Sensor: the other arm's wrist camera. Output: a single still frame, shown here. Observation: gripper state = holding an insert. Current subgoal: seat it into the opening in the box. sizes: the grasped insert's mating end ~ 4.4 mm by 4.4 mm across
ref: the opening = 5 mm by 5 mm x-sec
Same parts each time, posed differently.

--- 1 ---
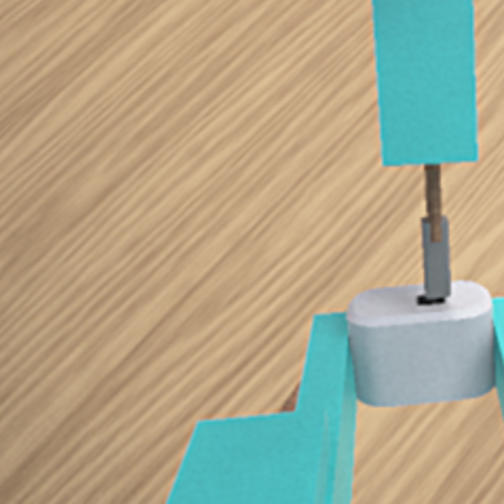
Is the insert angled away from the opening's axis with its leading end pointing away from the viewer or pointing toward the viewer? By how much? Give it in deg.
2.8° toward

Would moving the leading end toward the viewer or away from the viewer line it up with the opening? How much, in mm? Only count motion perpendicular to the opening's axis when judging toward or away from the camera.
2 mm away

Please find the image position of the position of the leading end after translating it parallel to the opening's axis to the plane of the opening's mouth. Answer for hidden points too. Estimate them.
(438, 304)

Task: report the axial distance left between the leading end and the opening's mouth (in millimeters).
2

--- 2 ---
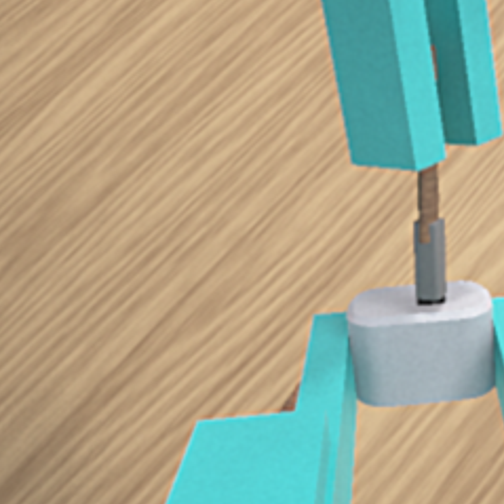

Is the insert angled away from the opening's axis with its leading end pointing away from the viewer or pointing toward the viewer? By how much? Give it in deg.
3.9° toward

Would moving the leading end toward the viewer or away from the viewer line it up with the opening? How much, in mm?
3 mm away

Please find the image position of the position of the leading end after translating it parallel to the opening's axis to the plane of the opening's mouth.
(432, 307)

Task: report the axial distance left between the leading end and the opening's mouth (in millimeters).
2

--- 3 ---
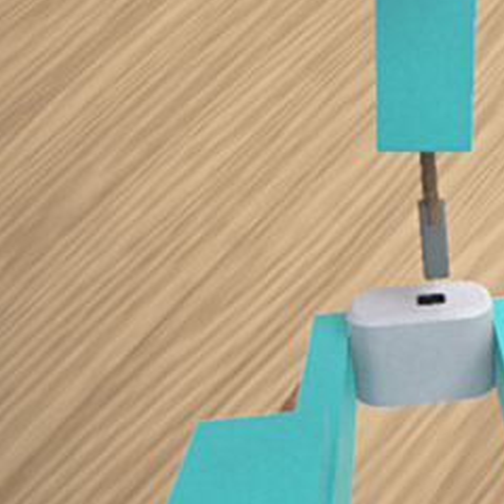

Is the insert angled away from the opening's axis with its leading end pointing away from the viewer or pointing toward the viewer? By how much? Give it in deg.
0.3° toward

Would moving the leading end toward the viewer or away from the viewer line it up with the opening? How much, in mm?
0 mm

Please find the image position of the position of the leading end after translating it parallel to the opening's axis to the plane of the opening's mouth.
(438, 299)

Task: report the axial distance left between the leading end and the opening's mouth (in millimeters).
4

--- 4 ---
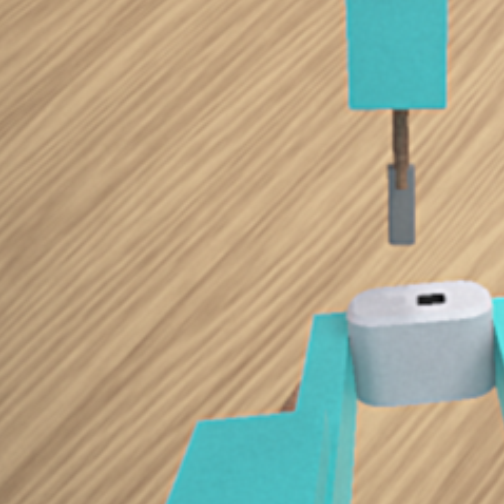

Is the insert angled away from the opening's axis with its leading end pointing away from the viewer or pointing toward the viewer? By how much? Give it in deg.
0.5° away

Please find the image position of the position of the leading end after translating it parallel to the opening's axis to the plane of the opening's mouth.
(407, 301)

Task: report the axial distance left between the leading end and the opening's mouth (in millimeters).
11

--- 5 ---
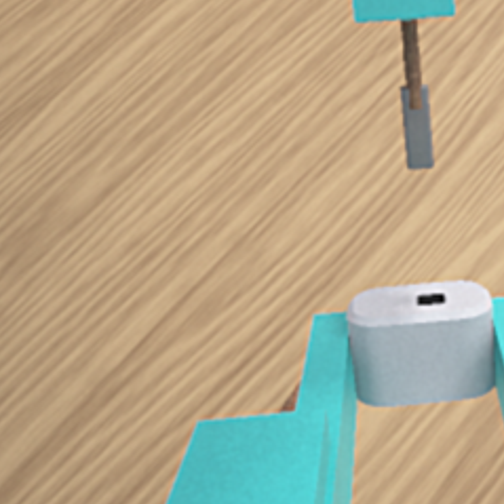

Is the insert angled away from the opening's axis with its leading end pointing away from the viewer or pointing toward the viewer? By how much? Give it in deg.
0.0°

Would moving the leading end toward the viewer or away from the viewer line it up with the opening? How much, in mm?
0 mm

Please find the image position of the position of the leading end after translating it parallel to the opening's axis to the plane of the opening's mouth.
(431, 299)

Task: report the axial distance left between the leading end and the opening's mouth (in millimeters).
23
